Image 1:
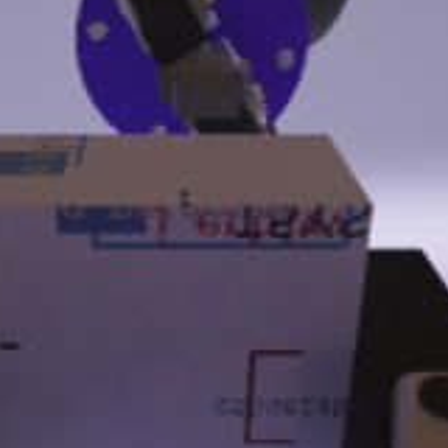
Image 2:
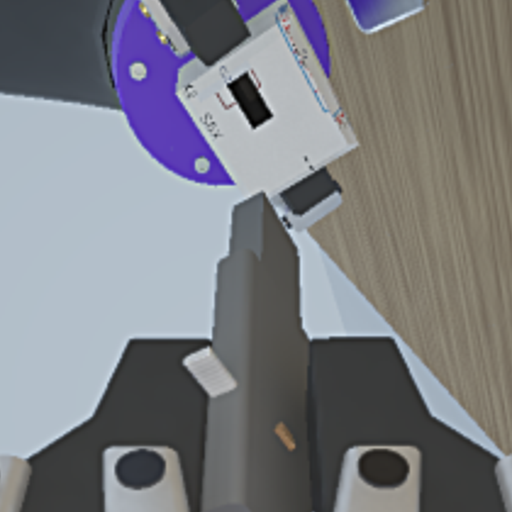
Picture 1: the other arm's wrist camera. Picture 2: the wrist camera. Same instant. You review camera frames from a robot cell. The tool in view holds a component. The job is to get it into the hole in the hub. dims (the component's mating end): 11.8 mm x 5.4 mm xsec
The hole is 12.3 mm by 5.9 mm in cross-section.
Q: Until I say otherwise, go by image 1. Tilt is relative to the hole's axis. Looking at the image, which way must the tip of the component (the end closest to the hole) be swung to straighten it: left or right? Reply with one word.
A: left
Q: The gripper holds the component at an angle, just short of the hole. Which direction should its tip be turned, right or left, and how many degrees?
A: Left, 2 degrees
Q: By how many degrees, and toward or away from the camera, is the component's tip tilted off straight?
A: 5 degrees, toward the camera.
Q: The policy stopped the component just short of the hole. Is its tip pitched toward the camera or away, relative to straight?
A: Its tip is pitched toward the camera.
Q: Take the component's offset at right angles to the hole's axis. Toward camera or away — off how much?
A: 1 mm toward the camera.
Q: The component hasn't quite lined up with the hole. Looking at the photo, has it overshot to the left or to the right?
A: It has overshot to the right.
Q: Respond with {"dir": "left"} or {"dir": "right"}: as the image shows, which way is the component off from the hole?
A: {"dir": "right"}
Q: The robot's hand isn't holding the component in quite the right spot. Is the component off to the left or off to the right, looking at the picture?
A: It's off to the right.
